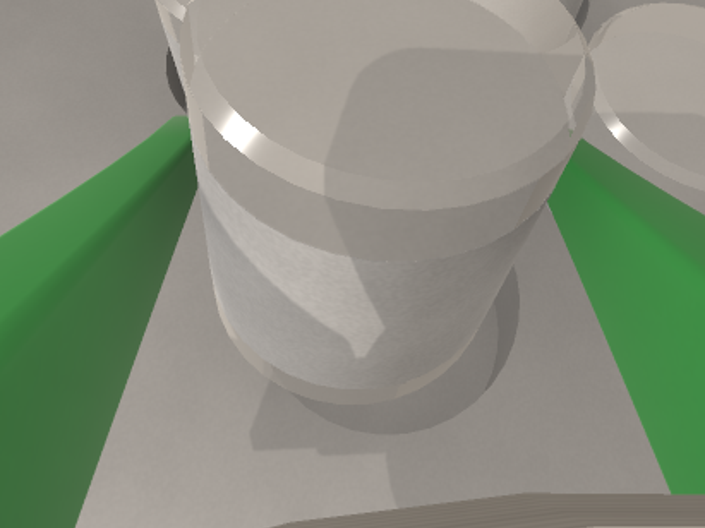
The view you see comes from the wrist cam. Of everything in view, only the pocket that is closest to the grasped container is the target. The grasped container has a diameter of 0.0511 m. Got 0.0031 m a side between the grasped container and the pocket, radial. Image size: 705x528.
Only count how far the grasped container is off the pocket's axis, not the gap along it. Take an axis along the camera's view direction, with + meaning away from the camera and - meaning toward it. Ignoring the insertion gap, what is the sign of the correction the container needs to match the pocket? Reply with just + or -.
+
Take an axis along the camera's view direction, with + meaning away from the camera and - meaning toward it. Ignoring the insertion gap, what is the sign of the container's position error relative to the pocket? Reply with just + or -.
-
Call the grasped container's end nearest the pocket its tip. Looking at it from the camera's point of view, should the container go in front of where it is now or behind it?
behind
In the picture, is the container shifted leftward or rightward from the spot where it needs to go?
It's shifted leftward.
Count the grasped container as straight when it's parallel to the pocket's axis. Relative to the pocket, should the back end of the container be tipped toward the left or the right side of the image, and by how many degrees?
Toward the left side, 3 degrees
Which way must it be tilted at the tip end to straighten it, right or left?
right
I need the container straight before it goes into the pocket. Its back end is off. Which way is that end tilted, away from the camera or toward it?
Away from the camera.
